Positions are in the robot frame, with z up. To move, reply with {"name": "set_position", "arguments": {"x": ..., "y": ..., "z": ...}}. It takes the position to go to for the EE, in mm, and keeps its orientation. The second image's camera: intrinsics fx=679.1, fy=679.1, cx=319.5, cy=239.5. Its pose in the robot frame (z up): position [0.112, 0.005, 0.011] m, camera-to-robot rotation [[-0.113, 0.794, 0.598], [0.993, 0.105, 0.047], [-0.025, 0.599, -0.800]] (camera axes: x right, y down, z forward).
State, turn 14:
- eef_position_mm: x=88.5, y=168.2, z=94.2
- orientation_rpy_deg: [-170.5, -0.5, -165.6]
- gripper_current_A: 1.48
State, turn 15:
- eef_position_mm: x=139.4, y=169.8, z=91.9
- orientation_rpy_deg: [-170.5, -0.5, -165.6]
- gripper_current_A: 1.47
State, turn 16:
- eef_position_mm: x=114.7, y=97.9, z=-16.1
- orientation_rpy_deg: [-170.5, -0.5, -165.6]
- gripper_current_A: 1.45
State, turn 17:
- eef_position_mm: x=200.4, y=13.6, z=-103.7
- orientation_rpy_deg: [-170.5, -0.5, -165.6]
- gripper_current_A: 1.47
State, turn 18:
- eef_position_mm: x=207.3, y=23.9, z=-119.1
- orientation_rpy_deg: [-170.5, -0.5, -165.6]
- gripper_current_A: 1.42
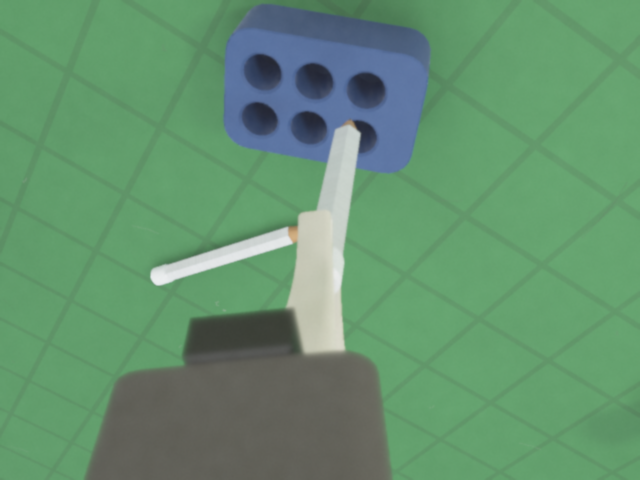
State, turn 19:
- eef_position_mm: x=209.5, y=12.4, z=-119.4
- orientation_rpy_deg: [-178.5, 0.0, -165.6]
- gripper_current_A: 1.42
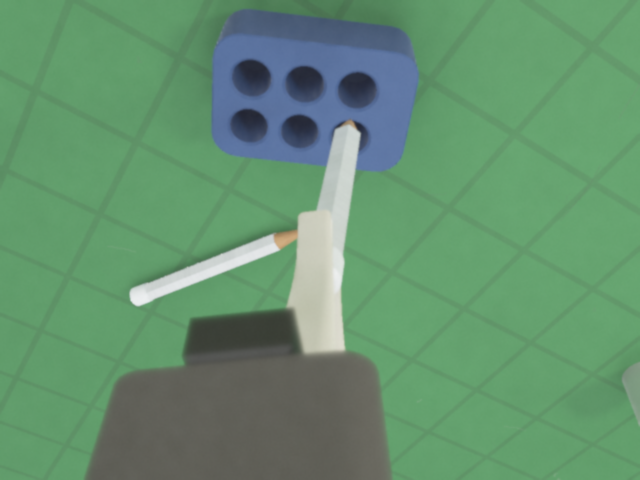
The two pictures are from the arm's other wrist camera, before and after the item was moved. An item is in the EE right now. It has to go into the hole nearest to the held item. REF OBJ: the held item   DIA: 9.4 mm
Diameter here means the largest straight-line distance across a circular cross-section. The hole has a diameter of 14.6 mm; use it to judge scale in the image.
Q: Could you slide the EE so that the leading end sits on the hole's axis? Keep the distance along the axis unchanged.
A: {"name": "set_position", "arguments": {"x": 208.9, "y": 15.1, "z": -119.4}}

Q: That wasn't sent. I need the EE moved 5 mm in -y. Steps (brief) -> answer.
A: Now at x=209.5, y=12.4, z=-119.4
Move by x=0.0, y=-5.0, z=0.0
x: 209.5 + 0.0 = 209.5
y: 12.4 - 5.0 = 7.4
z: -119.4 + 0.0 = -119.4
Answer: {"name": "set_position", "arguments": {"x": 209.5, "y": 7.4, "z": -119.4}}
